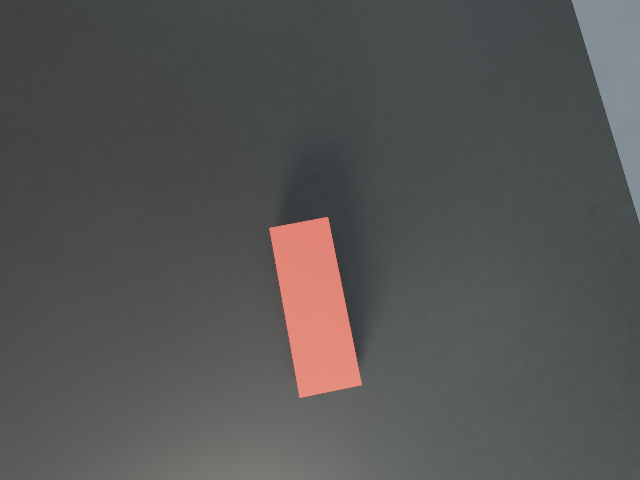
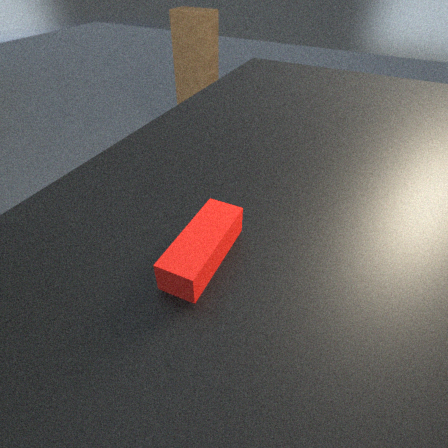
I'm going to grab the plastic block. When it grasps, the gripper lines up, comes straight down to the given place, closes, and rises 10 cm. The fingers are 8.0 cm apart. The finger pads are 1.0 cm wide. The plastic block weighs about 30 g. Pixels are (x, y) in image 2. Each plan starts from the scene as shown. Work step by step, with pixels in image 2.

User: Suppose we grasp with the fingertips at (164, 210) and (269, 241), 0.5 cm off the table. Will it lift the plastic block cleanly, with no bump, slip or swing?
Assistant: Way in: clear.
The fingers overlap it by 1.6 cm from their tips.
Width at the pads: 2.4 cm
Once gripped, the pads press on it head-on.
Weight: about 30 g
Center of mass: (203, 245), 2.6 cm horizontally from the middle of where it's gripped
The pads can hold that.
Answer: Yes.

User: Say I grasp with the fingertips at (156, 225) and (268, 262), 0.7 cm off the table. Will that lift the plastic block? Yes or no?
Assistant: Way in: clear.
The fingers overlap it by 1.3 cm from their tips.
Width at the pads: 2.4 cm
Once gripped, the pads press on it head-on.
Weight: about 30 g
Center of mass: (203, 245), 0.7 cm horizontally from the middle of where it's gripped
The pads can hold that.
Answer: Yes
